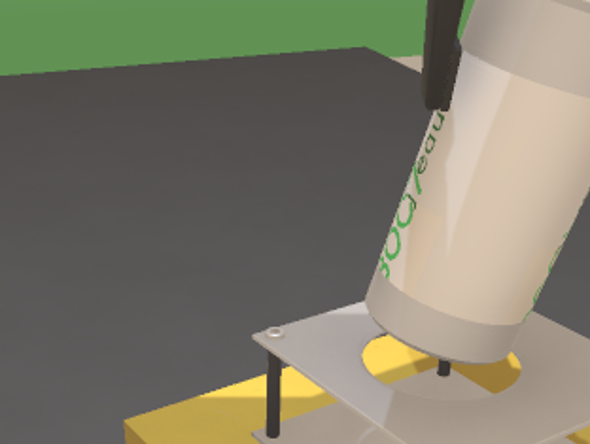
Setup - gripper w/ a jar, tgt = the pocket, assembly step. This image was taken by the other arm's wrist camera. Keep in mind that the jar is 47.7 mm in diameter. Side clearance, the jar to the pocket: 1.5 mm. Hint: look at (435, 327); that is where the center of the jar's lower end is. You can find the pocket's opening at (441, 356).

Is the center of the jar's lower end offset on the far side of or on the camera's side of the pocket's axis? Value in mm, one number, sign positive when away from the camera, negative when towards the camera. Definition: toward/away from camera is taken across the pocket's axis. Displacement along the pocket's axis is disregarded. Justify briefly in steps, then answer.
Bottom at (435, 327), pocket at (441, 356)
Gap along the axis ≈ 12.2 mm
Pushed straight in, it lands at (431, 361)
Its miss has a component of 6.3 px towards the camera
Scale that way ≈ 1.49 px/mm
Offset = 6.3 / 1.49 = 4.2 mm
Answer: -4.2
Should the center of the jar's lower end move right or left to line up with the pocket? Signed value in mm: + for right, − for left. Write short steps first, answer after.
Bottom at (435, 327), pocket at (441, 356)
Gap along the axis ≈ 12.2 mm
Pushed straight in, it lands at (431, 361)
Its miss has a component of 9.1 px left
Scale that way ≈ 3.18 px/mm
Offset = 9.1 / 3.18 = 2.9 mm
Answer: 2.9
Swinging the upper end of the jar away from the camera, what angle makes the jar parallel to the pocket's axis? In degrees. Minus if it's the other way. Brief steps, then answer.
If it were straight, the jar would be seen about 63° from end-on
It's seen about 68° from end-on
Its upper end leans 68 - 63 = 5° away from the camera, so its bottom points towards the camera
Answer: -5
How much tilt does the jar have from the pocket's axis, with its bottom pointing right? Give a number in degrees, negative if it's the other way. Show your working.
Bottom at (435, 327)
50 mm back along its center line: (500, 174)
If it were straight, that would be at (456, 168)
The difference has a component of 45.1 px right
At about 3.63 px/mm, that's 45.1 / 3.63 = 12.4 mm
Its upper end leans asin(12.4 / 50) = 14° that way, so its bottom points left
Answer: -14
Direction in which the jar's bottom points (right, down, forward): [-0.25, 0.80, 0.55]
